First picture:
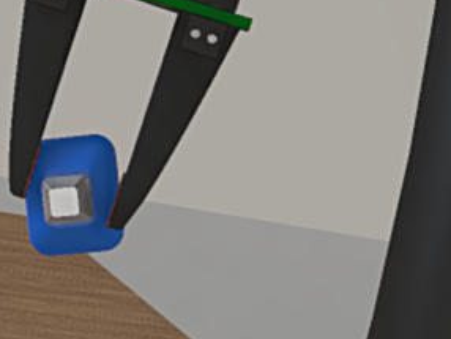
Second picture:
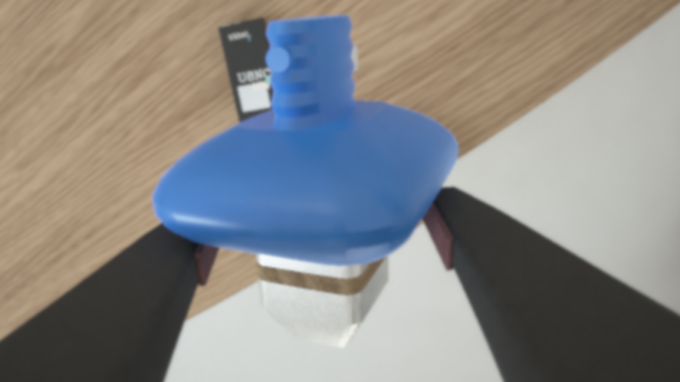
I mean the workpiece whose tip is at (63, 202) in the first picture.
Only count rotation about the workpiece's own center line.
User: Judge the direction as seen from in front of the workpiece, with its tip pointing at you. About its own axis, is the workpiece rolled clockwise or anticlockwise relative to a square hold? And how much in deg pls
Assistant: 24.1° anticlockwise
